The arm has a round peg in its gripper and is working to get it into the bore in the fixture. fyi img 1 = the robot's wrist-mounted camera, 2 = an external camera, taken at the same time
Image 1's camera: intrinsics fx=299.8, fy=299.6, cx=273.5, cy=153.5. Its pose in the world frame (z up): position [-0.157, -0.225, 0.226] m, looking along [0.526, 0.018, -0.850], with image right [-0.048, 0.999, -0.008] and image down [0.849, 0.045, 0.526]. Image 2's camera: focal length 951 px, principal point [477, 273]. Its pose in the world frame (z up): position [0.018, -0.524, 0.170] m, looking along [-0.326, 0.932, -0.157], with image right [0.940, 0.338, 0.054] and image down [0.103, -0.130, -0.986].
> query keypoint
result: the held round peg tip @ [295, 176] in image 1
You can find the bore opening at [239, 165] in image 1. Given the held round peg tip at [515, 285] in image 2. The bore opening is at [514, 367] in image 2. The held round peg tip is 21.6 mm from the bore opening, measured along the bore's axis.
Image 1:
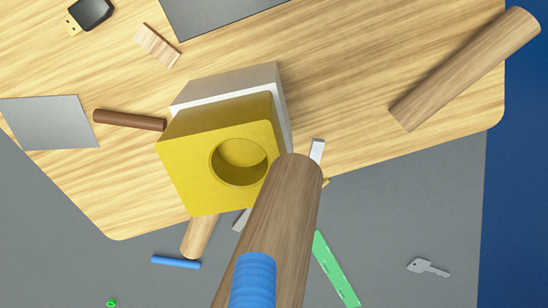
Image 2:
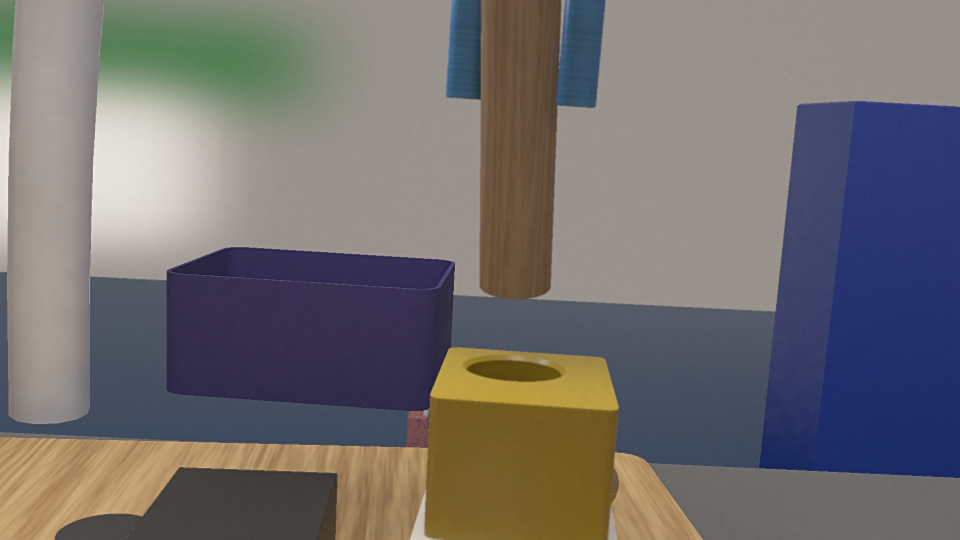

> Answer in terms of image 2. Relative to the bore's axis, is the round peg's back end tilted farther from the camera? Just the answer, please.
no
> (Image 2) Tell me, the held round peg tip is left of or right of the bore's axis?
left
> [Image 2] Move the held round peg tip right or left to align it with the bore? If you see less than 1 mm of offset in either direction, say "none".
right
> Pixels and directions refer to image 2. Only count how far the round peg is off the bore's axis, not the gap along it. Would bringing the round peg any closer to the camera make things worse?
No
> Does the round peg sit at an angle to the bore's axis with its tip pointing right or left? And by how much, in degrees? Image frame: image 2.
2° right
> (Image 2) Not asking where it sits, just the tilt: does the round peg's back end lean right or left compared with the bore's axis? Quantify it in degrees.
2° left
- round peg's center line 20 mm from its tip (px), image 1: [287, 205]
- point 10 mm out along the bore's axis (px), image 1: [237, 176]
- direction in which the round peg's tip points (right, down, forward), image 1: [0.23, -0.53, 0.82]
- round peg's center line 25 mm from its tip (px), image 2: [516, 216]
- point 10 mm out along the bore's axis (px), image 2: [516, 337]
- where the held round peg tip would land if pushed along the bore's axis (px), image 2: [511, 346]
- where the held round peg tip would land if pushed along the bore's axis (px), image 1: [293, 151]
